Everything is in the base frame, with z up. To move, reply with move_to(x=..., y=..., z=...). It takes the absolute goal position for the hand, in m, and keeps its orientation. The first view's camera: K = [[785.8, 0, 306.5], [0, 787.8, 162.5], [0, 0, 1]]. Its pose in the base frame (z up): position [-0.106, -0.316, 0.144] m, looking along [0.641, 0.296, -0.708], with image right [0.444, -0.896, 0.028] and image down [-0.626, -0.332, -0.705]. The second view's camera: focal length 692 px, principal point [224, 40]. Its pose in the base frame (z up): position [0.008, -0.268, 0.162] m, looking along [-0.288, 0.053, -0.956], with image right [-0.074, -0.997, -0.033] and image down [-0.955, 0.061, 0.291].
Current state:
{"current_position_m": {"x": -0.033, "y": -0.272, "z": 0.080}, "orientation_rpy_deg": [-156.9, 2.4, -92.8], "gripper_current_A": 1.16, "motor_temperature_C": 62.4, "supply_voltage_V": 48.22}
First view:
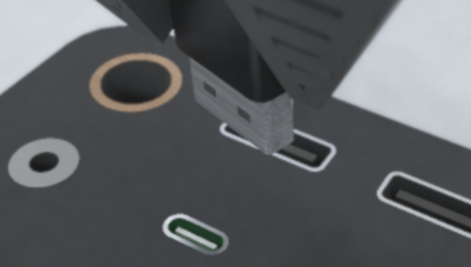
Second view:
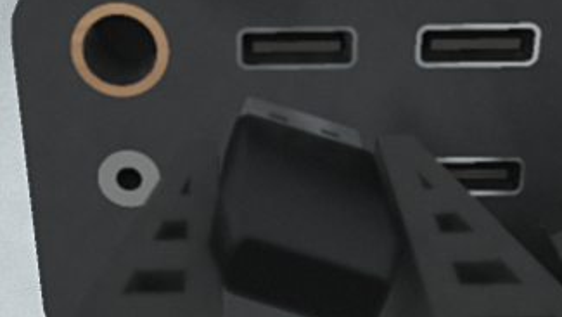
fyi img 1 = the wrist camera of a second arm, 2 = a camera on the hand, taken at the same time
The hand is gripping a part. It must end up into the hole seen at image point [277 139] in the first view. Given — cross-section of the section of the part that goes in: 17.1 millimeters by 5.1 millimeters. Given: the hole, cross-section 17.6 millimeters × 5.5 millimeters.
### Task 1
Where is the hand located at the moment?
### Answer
{"x": -0.033, "y": -0.272, "z": 0.080}
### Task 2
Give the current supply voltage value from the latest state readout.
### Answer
48.22 V
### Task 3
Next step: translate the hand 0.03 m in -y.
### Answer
move_to(x=-0.033, y=-0.302, z=0.080)
